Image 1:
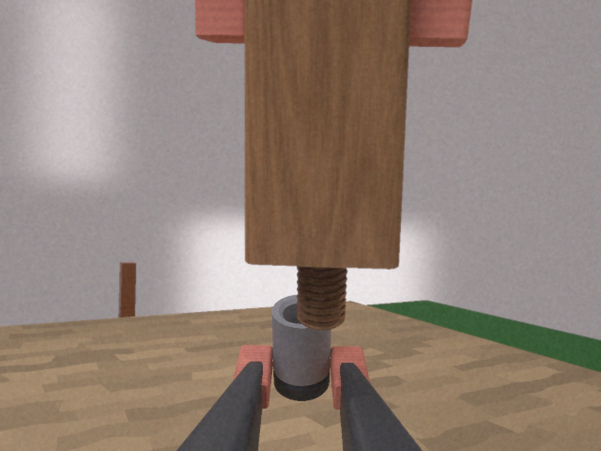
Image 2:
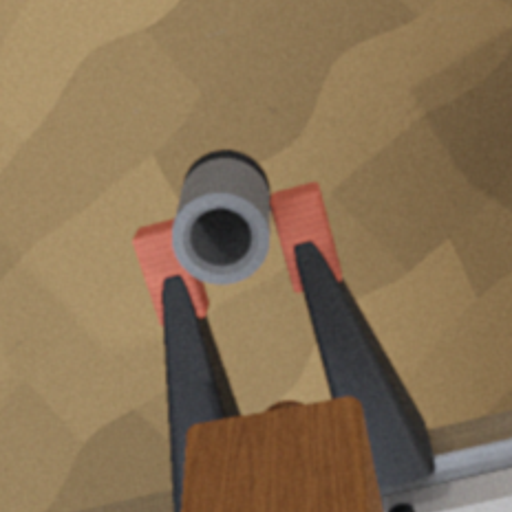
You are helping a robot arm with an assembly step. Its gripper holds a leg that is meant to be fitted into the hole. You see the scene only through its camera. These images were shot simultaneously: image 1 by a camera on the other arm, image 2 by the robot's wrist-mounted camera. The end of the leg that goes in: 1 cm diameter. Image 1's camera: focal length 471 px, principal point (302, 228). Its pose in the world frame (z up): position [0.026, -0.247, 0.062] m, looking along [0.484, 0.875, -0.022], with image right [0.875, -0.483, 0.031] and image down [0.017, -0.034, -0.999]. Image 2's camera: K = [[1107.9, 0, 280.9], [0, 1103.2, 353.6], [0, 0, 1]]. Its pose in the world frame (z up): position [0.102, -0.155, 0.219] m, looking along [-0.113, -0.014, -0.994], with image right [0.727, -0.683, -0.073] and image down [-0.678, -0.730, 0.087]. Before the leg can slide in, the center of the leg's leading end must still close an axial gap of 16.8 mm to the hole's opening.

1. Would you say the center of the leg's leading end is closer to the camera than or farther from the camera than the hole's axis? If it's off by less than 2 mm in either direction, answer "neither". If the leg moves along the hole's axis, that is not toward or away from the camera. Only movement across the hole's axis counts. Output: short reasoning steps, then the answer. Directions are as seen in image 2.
Image 2: leading end at (288, 425), hole at (220, 239)
Image 1: leading end at (321, 317), hole at (301, 310)
Let g be the gap along the axis, d the offset away from image 2's camera, and s the offset to the right in image 2
s ≈ 12.3 mm
In image 2 it looks 28.4 mm out along the axis: 0.37 g + 0.93 d - 0.08 s = 28.4
In image 1 it looks -1.4 mm out along the axis: 0.83 g - 0.53 d - 0.17 s = -1.4
Solving: g = 16.8 mm, d = 24.9 mm
Answer: Farther

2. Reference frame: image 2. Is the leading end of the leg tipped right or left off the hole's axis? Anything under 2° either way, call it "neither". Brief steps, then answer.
Leading end at (288, 425)
20 mm back along its center line: (289, 492)
If it were straight, that would be at (290, 495)
The difference has a component of 1.1 px left
At about 6.86 px/mm, that's 1.1 / 6.86 = 0.2 mm
Its tail end leans asin(0.2 / 20) = 1° that way, so its leading end points right
Answer: neither
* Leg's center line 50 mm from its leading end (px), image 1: (327, 52)
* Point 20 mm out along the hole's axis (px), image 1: (302, 243)
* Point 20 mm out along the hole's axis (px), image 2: (214, 289)
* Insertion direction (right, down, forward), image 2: [0.00, -0.46, 0.89]
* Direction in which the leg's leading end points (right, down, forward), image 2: [0.00, -0.44, 0.90]
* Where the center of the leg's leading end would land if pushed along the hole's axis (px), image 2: (287, 375)
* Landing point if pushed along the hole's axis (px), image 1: (319, 382)

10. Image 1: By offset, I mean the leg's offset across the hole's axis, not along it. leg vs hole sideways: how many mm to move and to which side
4.5 mm, left

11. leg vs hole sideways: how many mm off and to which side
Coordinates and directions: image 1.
4.5 mm, right
